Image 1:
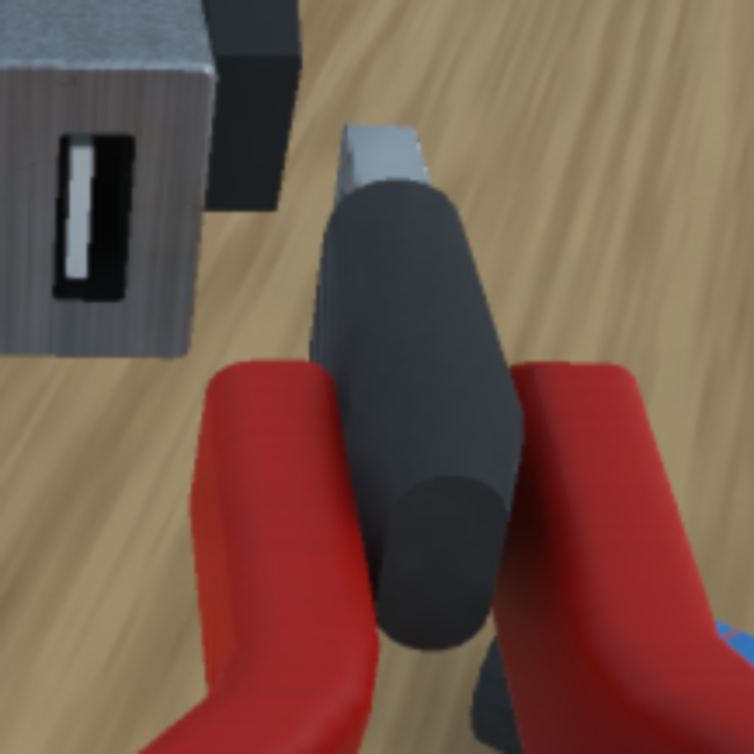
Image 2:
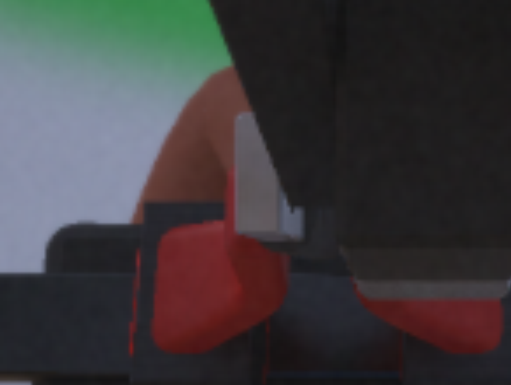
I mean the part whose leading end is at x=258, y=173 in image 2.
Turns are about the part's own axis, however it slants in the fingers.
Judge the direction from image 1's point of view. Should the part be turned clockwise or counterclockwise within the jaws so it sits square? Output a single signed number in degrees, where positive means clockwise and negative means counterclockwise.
0
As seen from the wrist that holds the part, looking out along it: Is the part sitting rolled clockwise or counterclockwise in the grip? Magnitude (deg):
0°
